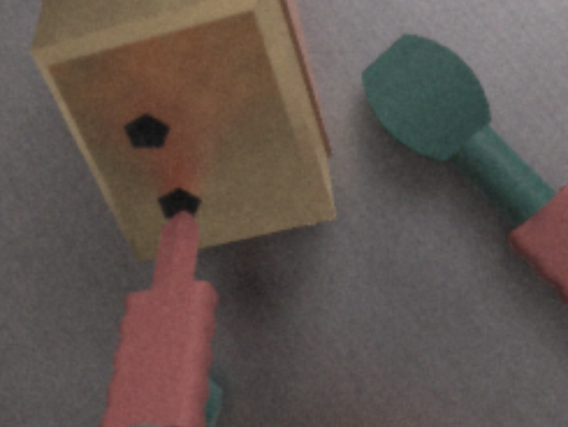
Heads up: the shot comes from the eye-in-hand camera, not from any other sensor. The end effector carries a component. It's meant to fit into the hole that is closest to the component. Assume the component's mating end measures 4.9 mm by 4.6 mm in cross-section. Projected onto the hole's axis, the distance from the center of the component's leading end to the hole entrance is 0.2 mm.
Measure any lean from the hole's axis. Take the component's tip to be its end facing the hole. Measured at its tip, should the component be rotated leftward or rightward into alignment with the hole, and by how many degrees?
Leftward, 5°
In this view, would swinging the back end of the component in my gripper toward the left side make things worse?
Yes
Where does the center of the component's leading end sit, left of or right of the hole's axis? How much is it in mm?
Right, 0.6 mm
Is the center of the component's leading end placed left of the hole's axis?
No
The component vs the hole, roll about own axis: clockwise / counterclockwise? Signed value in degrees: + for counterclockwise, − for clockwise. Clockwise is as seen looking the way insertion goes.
+5
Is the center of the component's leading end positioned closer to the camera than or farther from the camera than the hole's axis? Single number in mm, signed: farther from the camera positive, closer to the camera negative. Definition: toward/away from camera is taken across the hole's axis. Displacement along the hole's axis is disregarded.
+1.8
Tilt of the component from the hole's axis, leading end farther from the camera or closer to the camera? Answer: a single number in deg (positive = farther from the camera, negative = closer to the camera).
-2
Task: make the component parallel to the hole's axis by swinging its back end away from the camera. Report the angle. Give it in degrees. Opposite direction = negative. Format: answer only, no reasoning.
-2
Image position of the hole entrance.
(179, 204)
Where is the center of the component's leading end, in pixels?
(183, 216)
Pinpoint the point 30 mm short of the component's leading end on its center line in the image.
(153, 415)
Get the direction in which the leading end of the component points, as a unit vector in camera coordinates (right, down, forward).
[0.11, -0.65, 0.76]
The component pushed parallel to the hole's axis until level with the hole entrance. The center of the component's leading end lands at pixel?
(183, 215)
